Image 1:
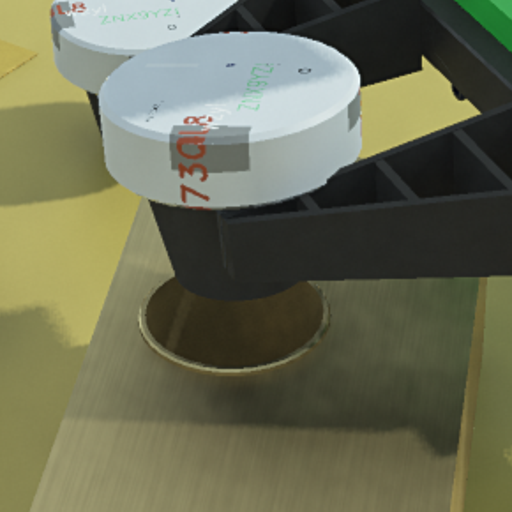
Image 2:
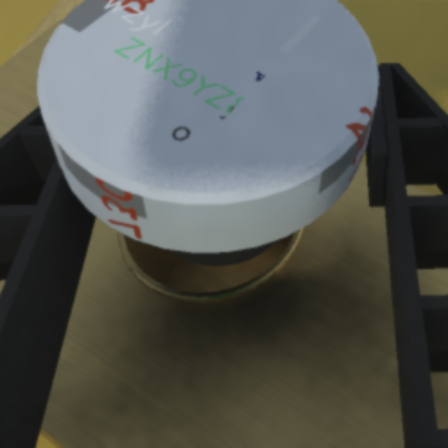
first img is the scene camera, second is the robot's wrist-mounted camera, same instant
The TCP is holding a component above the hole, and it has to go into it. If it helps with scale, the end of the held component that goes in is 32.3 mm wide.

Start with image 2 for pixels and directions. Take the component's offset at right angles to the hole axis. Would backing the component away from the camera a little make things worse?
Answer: No
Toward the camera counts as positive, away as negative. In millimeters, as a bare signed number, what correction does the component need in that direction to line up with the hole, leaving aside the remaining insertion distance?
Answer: -3.7
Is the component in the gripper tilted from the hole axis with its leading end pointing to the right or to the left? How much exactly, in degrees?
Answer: 5.8° left
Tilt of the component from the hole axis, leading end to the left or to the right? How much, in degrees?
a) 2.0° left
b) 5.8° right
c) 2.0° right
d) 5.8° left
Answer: d
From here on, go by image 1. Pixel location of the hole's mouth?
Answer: (234, 312)
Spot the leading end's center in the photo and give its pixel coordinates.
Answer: (241, 267)
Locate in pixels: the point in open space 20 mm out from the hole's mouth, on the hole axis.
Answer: (231, 220)
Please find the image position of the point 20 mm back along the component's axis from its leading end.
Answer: (234, 167)
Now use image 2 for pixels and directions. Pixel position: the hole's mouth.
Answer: (212, 210)
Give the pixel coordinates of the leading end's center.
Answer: (222, 203)
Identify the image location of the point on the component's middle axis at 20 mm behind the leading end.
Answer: (218, 133)
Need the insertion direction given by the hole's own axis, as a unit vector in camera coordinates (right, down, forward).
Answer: [-0.01, 0.65, 0.76]
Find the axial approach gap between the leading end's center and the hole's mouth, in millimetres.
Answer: 7.1
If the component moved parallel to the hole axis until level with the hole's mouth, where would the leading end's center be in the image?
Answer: (227, 224)
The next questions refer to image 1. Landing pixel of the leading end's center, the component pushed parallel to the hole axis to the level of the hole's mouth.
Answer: (242, 299)
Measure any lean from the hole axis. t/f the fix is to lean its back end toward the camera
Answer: true
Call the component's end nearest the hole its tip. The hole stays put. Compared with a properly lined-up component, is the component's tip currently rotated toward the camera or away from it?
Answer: The tip is rotated 5.8° toward the camera.
